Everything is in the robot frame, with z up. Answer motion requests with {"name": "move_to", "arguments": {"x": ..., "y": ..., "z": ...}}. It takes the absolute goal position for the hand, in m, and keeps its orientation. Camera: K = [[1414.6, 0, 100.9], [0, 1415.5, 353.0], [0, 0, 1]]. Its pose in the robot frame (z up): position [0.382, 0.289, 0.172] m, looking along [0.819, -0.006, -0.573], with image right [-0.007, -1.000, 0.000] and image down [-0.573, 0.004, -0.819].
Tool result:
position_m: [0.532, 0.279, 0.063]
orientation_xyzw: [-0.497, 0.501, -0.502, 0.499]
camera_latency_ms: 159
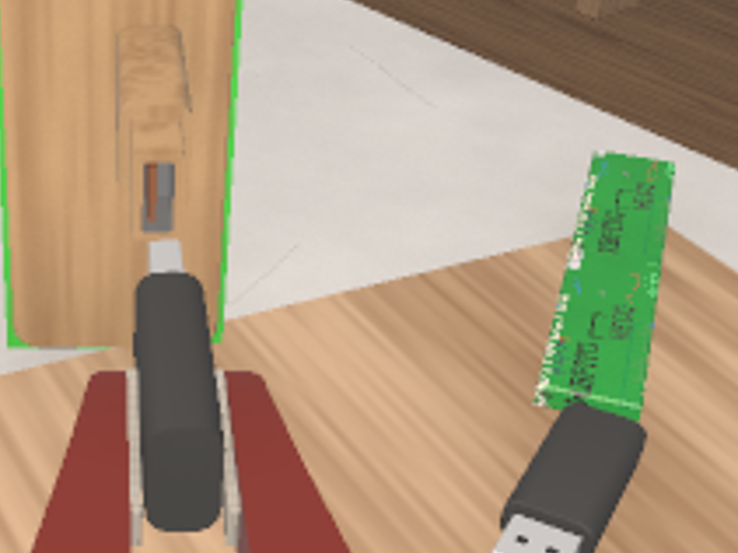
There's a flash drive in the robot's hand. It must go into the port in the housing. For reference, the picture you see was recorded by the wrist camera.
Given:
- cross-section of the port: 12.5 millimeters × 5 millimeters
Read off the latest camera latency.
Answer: 159 ms
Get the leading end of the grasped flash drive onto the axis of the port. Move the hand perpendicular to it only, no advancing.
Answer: {"name": "move_to", "arguments": {"x": 0.532, "y": 0.279, "z": 0.063}}
